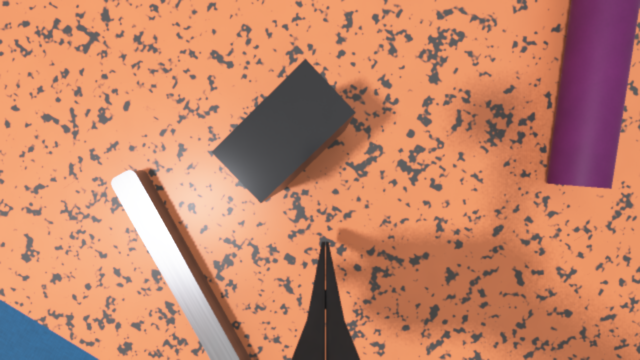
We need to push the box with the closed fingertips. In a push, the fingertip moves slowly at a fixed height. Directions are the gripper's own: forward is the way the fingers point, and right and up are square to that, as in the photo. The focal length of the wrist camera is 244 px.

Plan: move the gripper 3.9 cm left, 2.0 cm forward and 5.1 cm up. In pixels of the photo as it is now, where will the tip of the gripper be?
[264, 163]

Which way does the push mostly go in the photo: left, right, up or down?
up

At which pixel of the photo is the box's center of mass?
[291, 139]

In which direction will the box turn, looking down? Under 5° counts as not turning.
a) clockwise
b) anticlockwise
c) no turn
a
